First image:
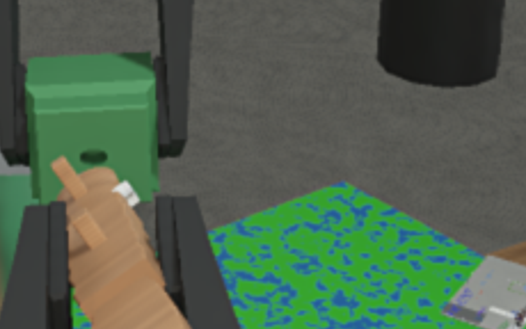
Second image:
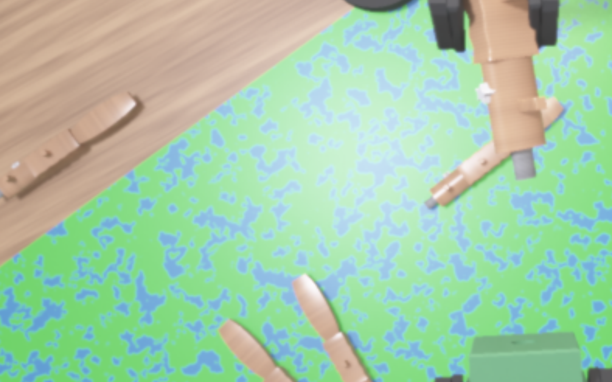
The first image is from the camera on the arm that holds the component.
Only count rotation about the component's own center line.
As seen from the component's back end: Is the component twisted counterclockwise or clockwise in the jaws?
Counterclockwise
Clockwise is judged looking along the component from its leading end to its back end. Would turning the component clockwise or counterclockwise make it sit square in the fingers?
Counterclockwise
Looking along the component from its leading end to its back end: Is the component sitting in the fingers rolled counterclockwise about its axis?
No
